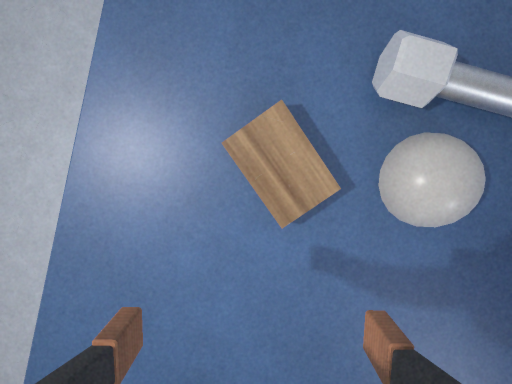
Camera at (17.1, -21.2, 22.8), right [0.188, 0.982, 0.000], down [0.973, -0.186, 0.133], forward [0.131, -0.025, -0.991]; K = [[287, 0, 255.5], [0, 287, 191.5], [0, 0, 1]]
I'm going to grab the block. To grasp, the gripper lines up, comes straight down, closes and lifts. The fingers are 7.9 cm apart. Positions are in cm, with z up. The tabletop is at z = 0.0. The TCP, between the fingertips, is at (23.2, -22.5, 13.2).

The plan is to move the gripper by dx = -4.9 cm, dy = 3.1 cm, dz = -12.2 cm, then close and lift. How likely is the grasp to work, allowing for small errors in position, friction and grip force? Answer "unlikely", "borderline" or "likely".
borderline
